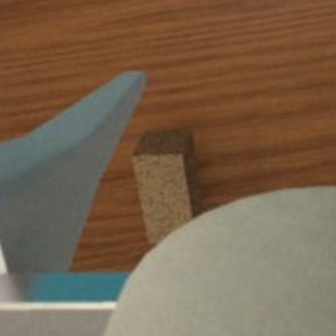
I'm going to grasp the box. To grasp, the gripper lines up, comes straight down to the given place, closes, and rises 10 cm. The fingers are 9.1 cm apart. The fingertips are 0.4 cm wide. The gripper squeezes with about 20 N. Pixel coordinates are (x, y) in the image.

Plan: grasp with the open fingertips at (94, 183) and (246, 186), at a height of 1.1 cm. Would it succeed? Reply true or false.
true
